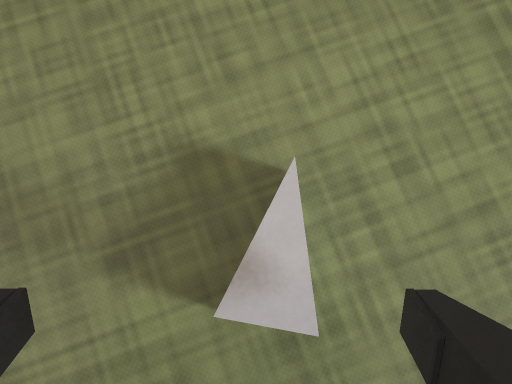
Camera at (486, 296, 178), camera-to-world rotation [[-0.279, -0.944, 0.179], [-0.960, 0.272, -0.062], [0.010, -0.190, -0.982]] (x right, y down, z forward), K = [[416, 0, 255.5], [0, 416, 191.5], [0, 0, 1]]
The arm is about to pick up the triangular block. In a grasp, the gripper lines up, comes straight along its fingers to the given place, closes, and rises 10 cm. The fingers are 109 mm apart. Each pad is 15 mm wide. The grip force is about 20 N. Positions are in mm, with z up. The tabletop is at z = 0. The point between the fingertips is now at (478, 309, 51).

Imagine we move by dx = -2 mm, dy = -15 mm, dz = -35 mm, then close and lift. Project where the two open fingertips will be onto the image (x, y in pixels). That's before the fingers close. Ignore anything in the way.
(120, 293) and (407, 294)

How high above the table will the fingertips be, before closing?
16 mm

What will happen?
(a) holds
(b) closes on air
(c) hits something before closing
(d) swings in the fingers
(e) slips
a

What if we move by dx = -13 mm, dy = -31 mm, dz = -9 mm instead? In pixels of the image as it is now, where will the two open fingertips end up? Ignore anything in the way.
(151, 319) and (497, 320)
